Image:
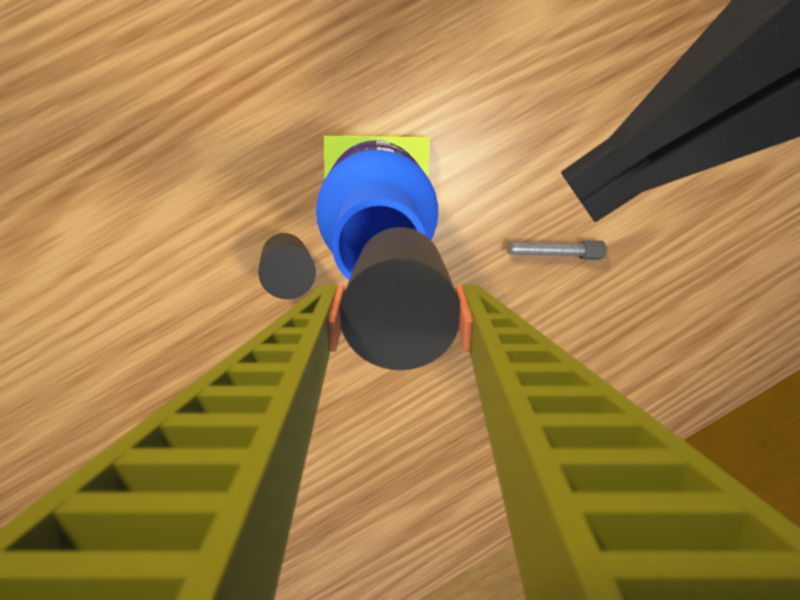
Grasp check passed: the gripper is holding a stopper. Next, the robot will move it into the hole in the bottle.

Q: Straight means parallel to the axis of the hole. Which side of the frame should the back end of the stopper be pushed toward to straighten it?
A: Right
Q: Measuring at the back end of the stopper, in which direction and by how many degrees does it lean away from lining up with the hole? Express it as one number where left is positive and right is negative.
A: +2.9°
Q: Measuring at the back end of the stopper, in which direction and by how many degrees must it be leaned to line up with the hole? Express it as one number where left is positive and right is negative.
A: -2.9°
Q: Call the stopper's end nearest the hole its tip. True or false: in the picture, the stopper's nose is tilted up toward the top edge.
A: True
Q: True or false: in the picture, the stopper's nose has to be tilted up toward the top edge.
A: False
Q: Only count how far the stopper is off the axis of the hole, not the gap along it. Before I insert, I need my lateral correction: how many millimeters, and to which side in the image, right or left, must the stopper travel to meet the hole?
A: 6.6 mm, left
